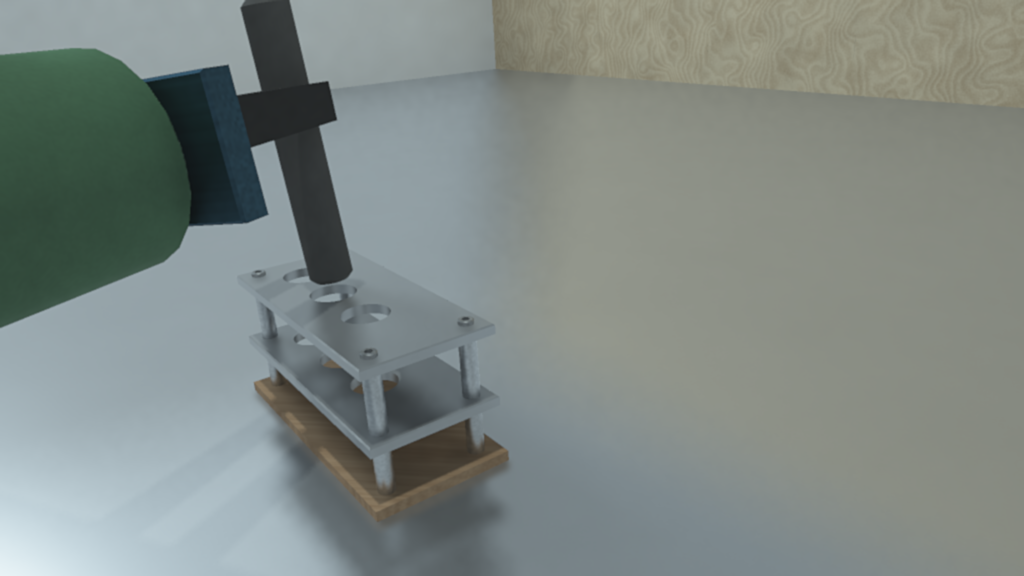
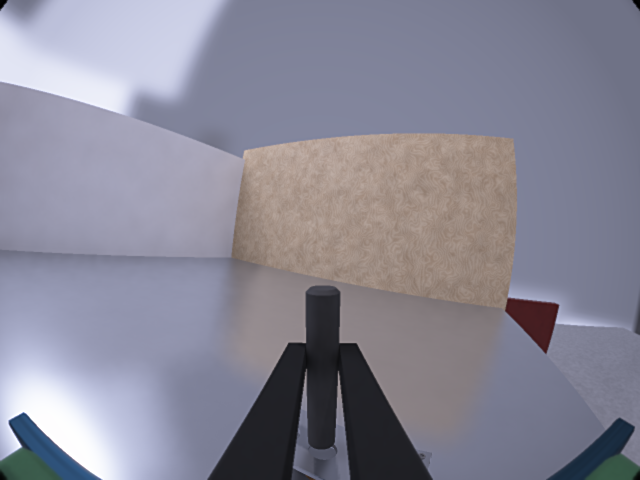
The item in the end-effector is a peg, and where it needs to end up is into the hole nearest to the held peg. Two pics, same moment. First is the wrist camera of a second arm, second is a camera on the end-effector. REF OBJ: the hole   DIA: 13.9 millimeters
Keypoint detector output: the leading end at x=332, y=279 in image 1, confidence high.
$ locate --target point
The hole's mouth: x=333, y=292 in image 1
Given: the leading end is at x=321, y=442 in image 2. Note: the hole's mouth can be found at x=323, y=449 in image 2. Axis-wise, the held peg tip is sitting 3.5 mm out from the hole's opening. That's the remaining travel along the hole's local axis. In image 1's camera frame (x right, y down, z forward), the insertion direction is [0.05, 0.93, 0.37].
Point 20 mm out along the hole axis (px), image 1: x=323, y=228
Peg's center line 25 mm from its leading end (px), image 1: x=312, y=197
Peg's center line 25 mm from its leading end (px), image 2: x=321, y=405
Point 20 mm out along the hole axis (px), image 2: x=328, y=422
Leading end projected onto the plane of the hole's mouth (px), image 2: x=320, y=446
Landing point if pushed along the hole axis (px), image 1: x=334, y=290
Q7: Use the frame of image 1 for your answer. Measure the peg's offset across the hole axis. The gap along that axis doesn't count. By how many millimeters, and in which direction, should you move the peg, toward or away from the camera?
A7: 2.4 mm toward the camera
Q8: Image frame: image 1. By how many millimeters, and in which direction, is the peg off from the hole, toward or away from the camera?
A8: 2.4 mm away from the camera
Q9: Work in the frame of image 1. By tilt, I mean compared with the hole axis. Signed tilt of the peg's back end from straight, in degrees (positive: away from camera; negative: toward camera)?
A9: +4°
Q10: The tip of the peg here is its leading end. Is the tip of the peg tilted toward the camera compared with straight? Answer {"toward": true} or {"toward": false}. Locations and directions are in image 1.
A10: {"toward": true}
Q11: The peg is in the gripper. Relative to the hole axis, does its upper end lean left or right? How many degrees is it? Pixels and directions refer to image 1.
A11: 5° left
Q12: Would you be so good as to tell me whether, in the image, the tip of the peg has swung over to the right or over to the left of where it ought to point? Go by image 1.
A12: It has swung 5° over to the right.
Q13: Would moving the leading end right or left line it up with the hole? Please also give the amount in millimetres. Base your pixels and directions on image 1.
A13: 0.3 mm left
